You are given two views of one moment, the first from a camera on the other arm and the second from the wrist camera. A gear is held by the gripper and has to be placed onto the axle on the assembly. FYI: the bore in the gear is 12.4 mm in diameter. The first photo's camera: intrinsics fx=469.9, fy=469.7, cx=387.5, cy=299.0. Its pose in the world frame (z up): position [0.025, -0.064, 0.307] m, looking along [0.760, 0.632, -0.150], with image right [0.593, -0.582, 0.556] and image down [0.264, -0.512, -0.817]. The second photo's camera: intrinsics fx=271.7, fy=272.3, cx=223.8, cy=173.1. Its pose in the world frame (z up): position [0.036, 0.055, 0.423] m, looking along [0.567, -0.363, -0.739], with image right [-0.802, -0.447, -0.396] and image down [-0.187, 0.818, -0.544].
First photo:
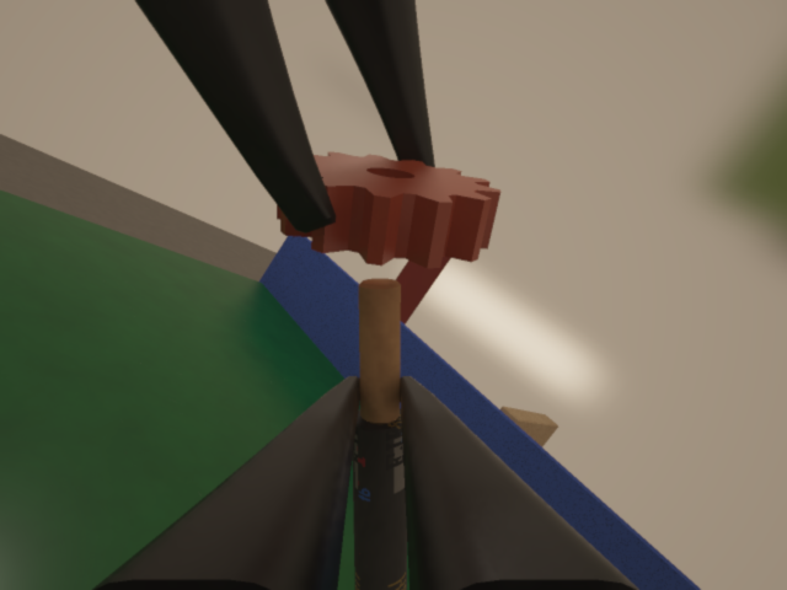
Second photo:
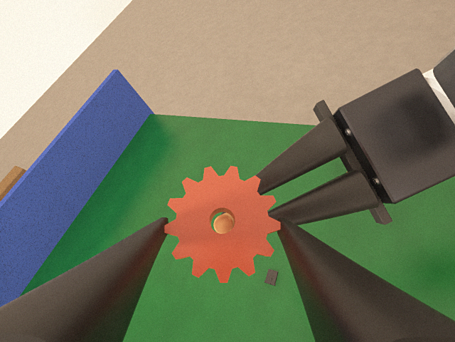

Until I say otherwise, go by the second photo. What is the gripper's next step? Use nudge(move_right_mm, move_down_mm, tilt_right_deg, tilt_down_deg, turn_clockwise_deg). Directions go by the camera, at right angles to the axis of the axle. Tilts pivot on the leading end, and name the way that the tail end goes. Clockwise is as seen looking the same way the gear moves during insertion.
nudge(-2.0, 2.3, -7, 12, 0)
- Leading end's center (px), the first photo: [383, 228]
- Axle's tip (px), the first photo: [379, 281]
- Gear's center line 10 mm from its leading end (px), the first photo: [388, 191]
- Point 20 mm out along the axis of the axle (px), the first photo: [379, 208]
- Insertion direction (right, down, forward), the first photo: [0.00, 0.97, 0.22]
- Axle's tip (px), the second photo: [223, 225]
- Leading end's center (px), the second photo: [222, 223]
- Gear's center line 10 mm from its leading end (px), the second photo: [222, 221]
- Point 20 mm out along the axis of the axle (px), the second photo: [217, 229]
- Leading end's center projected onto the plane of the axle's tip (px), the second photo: [226, 221]
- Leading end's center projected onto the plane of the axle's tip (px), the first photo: [383, 283]

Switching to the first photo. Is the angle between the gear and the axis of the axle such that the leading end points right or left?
Left

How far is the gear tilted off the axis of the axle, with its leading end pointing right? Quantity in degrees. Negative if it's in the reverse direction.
-7.1
